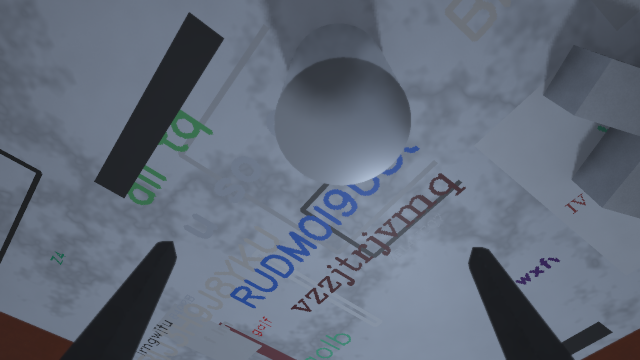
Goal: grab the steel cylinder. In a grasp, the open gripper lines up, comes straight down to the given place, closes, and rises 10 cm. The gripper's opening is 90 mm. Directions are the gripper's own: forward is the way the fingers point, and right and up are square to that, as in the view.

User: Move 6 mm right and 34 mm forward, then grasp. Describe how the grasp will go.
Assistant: The fingers miss it, and close on air.

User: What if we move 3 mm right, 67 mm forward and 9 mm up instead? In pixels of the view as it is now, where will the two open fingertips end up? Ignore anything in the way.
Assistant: [230, 134] and [432, 138]

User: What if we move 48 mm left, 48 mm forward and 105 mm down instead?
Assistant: [153, 335] and [315, 338]
